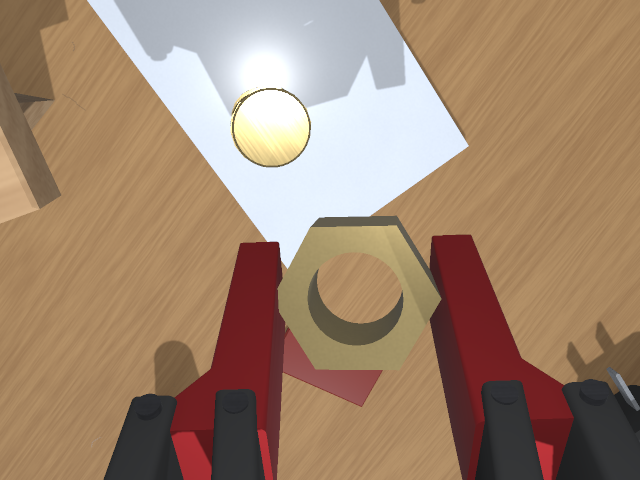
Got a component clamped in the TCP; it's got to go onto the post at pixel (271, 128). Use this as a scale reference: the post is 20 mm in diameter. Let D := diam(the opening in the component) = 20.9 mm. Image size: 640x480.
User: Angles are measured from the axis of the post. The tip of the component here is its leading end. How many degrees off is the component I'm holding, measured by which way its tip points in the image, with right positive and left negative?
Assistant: 14°
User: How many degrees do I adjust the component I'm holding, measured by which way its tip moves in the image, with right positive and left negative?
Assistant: -14°
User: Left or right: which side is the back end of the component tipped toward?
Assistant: Left
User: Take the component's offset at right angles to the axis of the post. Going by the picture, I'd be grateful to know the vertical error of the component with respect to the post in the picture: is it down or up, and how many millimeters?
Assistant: Down, 36.3 mm
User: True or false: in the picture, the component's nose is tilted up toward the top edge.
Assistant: False
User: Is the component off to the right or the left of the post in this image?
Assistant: The right
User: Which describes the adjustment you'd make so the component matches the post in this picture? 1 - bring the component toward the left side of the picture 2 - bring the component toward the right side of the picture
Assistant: 1
